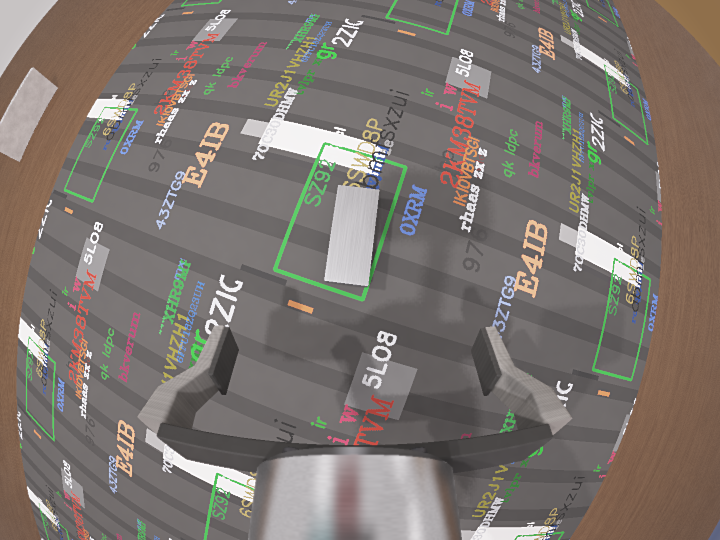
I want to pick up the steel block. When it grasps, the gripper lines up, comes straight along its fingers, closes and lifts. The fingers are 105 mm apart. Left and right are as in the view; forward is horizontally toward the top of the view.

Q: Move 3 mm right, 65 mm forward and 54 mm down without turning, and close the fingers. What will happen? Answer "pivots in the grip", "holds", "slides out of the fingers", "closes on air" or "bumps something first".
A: holds
